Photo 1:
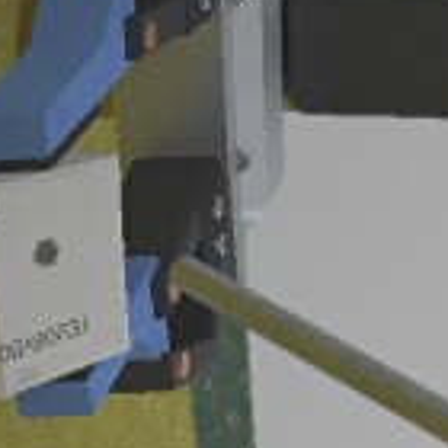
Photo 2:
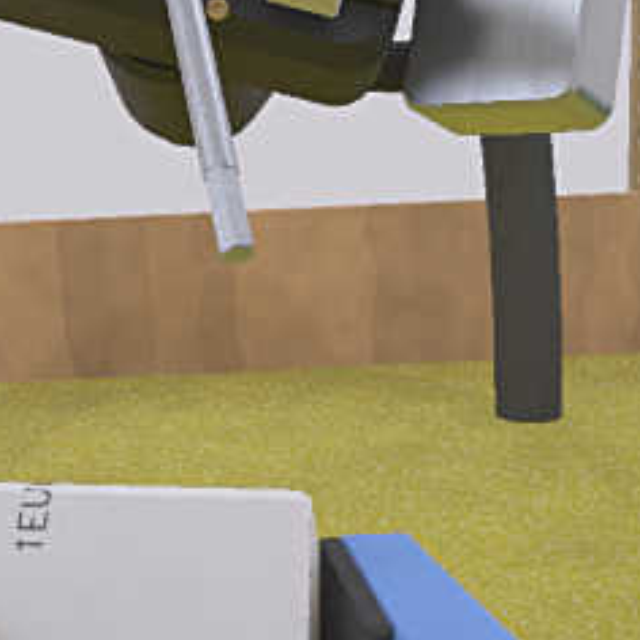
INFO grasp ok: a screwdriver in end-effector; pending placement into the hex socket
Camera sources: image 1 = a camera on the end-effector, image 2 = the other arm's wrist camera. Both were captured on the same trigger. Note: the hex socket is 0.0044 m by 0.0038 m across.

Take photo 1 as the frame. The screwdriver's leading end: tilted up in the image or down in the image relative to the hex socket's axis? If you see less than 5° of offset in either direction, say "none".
up
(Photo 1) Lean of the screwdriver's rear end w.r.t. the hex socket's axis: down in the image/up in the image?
down
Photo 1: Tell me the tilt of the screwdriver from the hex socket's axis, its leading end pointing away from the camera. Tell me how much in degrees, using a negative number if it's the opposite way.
-8
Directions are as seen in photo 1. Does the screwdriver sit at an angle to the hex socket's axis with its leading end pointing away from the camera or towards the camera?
towards
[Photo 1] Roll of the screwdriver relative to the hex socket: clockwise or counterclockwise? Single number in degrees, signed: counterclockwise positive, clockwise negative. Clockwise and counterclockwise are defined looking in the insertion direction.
-2
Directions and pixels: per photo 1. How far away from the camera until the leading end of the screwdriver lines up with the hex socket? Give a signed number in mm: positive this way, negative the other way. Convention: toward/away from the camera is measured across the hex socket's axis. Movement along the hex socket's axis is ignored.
+0.2
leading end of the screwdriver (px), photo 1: (179, 269)
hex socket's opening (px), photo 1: (46, 253)
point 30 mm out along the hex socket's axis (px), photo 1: (180, 286)
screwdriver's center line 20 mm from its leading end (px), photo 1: (296, 336)
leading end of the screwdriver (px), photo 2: (238, 255)
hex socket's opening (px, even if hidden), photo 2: (200, 534)
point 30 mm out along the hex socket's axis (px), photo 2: (222, 253)
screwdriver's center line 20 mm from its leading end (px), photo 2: (205, 102)
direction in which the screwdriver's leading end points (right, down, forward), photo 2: [0.17, 0.87, -0.46]
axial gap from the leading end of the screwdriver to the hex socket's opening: 29.4 mm
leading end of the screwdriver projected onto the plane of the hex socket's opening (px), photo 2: (219, 533)
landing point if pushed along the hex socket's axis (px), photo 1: (49, 239)
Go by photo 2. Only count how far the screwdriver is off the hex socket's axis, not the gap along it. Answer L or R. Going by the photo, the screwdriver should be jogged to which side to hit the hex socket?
L
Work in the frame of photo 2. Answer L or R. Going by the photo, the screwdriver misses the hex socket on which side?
R
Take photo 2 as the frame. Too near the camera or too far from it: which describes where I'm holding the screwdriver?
Too near the camera.
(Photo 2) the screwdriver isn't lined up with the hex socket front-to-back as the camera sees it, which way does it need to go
back, away from the camera
